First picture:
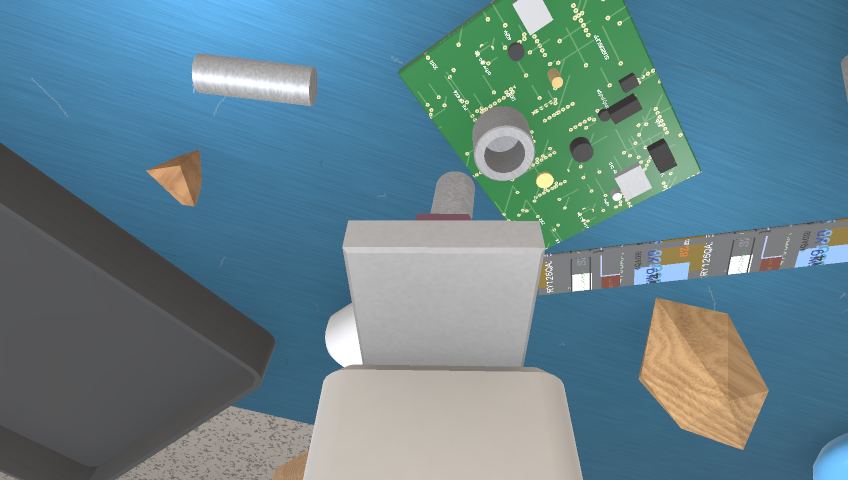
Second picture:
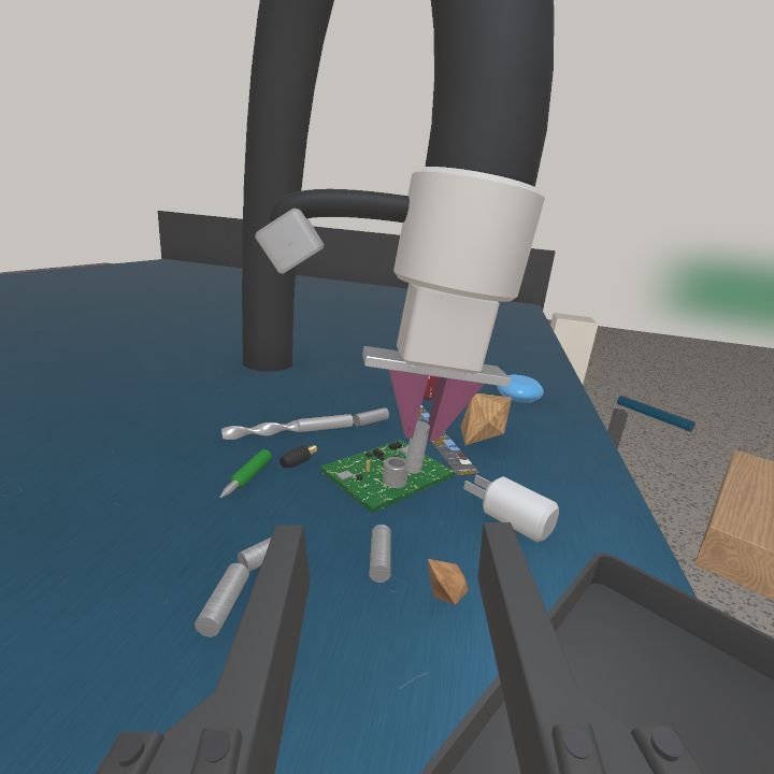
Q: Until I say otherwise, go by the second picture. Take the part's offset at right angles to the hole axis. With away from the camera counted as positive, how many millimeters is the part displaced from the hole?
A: -11.9 mm
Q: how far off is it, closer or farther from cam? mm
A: closer, 11.9 mm
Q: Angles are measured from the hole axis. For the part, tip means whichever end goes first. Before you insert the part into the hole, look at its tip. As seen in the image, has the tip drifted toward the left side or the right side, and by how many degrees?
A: The left side, 4 degrees
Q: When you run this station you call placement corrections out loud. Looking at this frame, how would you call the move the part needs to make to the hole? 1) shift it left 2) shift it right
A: 1
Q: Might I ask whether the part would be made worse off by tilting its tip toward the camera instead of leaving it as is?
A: No
